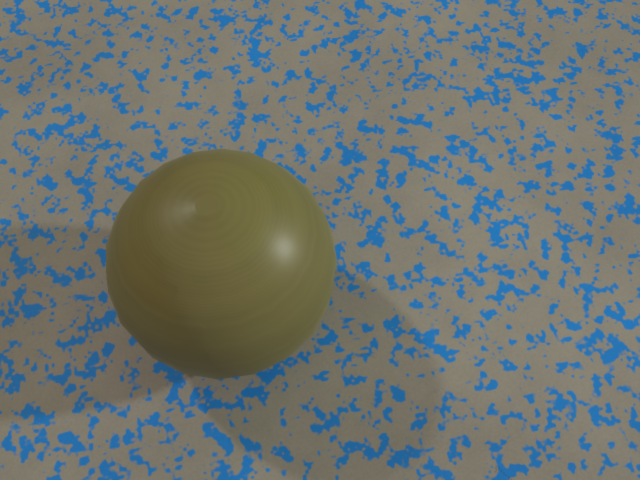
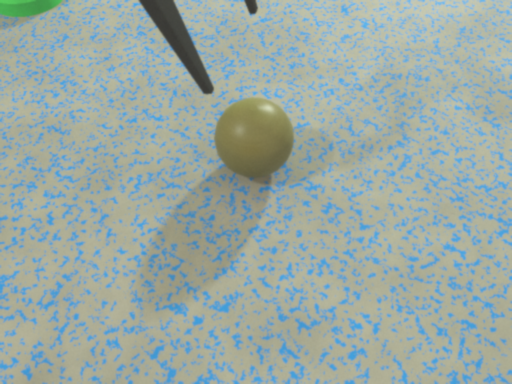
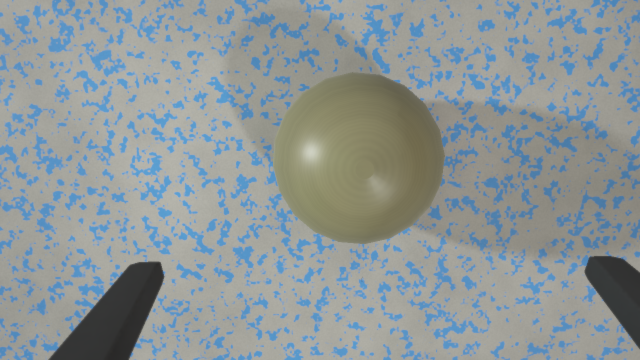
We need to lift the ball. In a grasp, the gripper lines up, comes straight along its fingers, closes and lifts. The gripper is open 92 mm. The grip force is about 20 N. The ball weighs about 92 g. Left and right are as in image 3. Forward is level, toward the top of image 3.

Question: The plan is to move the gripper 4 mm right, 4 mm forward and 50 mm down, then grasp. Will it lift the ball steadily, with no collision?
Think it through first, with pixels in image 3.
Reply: Open fingertips: (227, 205) and (510, 201)
Their height above the table: 67 mm
Way in: clear.
Between the pads: nothing. They close 2 mm short of it.
Answer: No

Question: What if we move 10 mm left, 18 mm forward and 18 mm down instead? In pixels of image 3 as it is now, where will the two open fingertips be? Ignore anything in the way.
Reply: (145, 175) and (512, 170)

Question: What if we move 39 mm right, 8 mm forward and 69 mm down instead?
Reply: (333, 184) and (585, 181)
